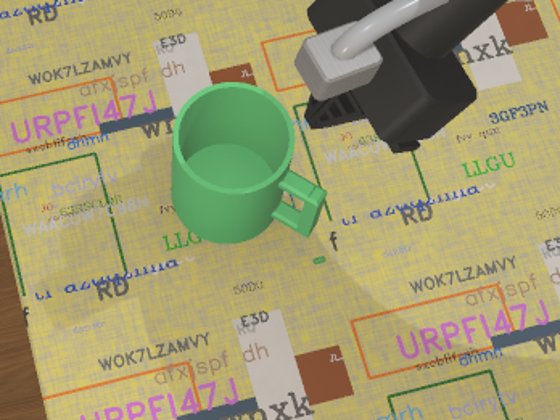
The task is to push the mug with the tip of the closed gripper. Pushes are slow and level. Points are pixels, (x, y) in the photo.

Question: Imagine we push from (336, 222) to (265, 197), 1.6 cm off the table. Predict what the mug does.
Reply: It slides along with almost no turn.
